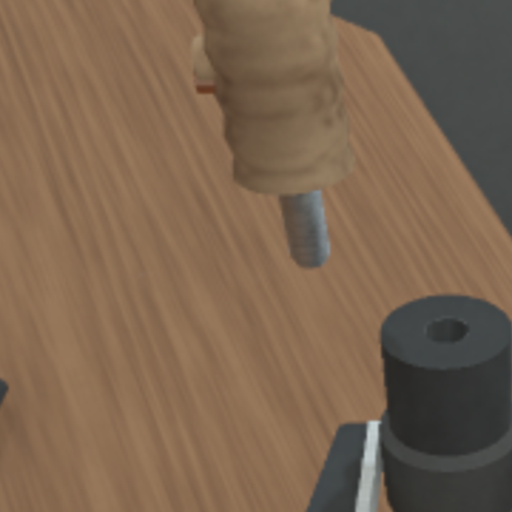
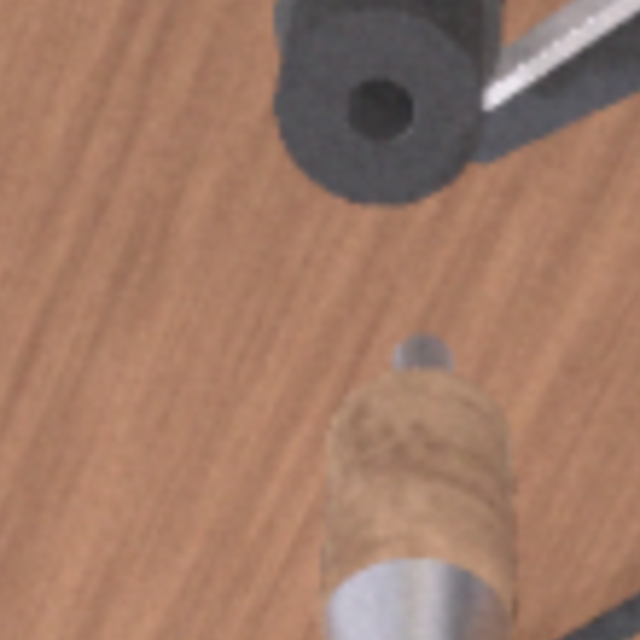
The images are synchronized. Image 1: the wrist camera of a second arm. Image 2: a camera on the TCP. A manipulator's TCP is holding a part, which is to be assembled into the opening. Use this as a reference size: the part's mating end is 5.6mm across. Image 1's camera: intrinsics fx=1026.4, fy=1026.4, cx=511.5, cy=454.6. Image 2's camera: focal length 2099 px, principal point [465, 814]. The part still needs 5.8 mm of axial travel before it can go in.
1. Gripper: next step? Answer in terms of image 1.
Move the part 17.3 mm right and 11.1 mm to the near side. Then guide it straight in.
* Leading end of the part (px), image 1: [311, 260]
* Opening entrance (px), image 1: [446, 329]
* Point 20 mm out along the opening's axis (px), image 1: [439, 193]
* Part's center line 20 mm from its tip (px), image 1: [286, 120]
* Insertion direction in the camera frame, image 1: [0.00, 0.76, 0.65]
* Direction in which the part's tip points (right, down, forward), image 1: [0.03, 0.75, 0.66]
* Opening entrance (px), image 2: [379, 111]
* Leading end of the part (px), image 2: [423, 352]
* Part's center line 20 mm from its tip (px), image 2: [420, 489]
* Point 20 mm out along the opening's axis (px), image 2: [366, 231]
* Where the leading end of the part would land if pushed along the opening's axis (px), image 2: [425, 317]
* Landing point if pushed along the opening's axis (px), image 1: [317, 297]
